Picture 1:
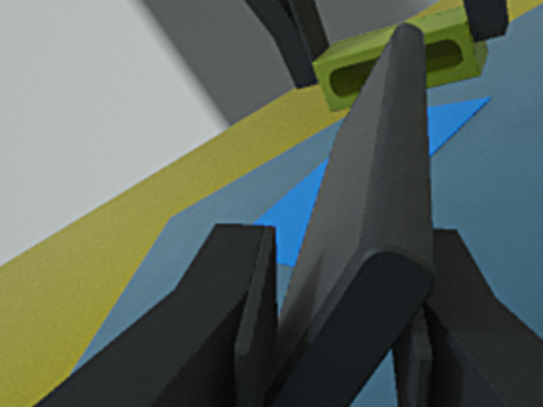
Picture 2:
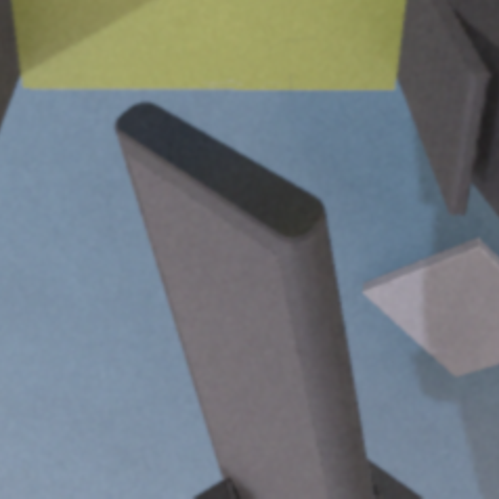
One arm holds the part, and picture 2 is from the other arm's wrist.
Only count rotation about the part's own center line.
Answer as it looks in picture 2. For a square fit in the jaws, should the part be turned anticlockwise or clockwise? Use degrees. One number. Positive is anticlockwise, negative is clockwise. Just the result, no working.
-26
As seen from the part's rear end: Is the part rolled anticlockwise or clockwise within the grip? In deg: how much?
26° clockwise
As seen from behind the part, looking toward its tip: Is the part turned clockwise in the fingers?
yes
